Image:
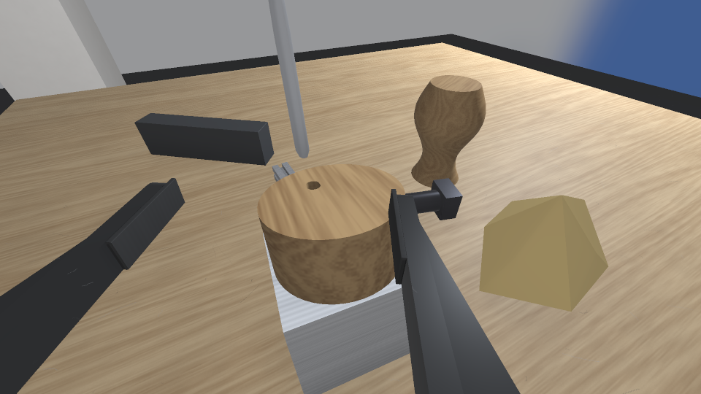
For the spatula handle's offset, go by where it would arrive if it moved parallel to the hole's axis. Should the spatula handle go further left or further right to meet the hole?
right

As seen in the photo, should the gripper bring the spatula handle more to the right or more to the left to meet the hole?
It should bring it more to the right.

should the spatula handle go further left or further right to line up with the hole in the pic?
further right

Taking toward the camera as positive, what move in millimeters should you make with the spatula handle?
9.1 mm

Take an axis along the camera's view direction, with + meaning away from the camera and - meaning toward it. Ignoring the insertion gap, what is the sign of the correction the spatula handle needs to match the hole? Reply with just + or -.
-

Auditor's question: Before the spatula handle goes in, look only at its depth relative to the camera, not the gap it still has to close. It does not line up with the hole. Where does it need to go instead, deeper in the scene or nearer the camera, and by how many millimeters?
Nearer the camera, 9.1 mm

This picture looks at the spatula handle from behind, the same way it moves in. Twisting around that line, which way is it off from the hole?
Counterclockwise.

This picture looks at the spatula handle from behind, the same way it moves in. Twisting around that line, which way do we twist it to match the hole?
Clockwise.
